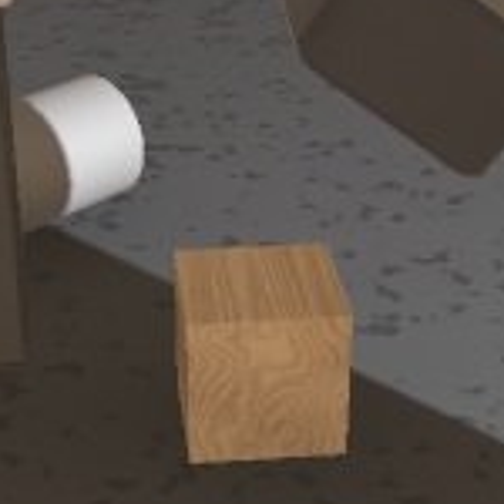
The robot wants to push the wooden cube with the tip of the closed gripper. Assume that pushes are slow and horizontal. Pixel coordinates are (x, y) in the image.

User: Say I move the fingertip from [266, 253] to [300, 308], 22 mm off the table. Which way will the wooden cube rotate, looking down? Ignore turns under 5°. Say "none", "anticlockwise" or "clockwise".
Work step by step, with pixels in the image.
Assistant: In the image, it goes mostly down.
The center of mass is at [259, 351]. Projected to the push's height, it's at [259, 330].
The push's line passes right of the center of mass.
Pushing down, right of the center of mass, turns it clockwise.
Answer: clockwise
